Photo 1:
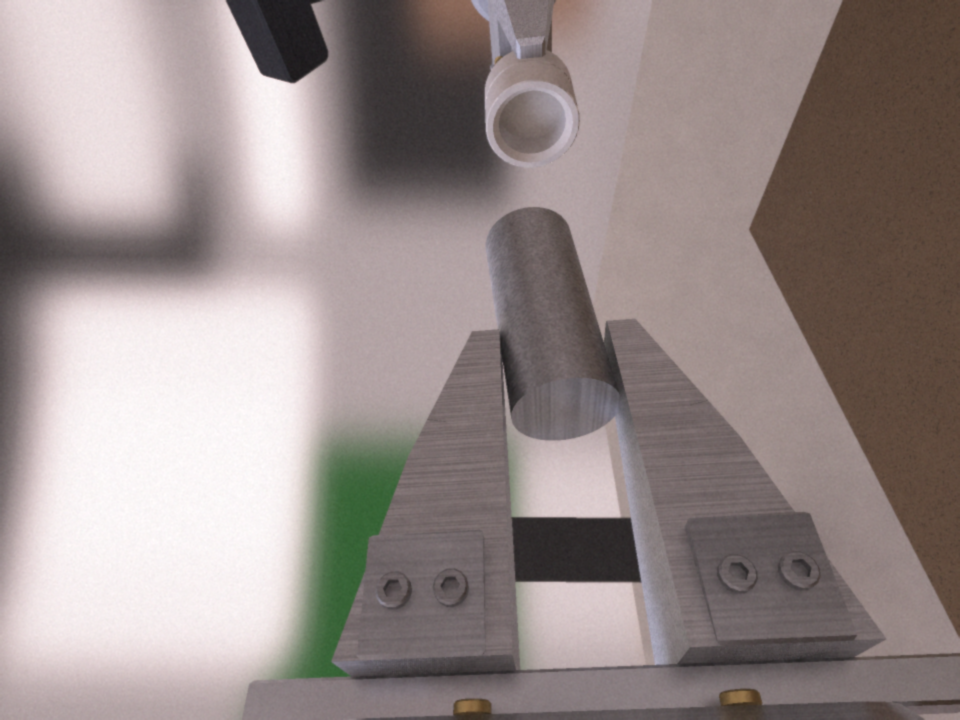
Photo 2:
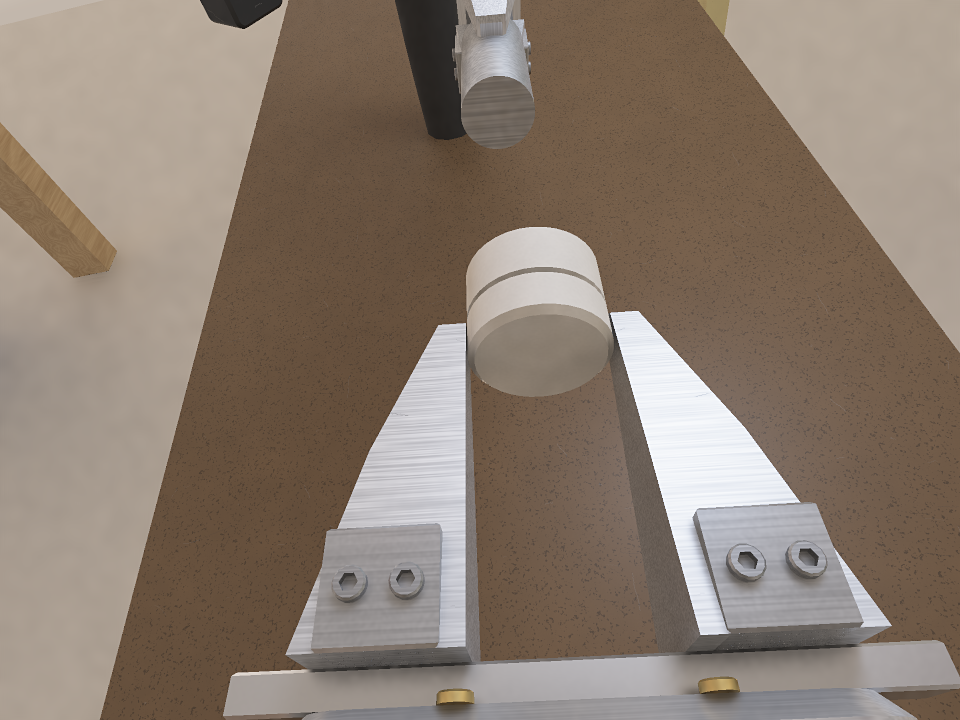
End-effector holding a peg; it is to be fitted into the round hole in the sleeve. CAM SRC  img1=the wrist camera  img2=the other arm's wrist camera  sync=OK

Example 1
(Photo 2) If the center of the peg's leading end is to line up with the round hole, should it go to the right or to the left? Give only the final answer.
right
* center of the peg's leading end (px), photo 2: (497, 114)
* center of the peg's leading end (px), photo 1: (528, 242)
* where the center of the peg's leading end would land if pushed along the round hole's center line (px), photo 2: (511, 261)

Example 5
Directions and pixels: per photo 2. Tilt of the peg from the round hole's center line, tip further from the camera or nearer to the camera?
nearer

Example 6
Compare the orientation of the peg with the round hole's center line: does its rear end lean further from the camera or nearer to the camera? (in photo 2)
further
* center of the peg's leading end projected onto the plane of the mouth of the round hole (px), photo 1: (515, 115)
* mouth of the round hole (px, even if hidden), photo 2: (531, 277)
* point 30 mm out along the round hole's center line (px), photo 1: (539, 180)
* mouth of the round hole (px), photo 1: (532, 126)
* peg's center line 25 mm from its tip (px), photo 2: (494, 78)
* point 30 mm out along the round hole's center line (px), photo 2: (522, 197)
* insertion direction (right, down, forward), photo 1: [-0.01, -0.78, 0.63]
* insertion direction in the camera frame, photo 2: [0.03, 0.79, -0.61]
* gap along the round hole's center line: 62.5 mm
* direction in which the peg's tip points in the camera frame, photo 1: [-0.09, -0.77, 0.63]

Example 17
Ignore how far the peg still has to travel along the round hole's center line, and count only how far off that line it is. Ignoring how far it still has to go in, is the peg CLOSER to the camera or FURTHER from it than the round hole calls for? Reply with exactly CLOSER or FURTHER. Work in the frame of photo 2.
CLOSER

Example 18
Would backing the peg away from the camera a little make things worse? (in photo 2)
No

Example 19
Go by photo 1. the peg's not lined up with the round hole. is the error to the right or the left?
to the left

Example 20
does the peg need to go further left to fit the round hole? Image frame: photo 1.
no

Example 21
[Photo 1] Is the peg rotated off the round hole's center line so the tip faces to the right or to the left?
left

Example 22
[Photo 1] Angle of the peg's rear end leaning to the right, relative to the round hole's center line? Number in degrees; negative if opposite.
5
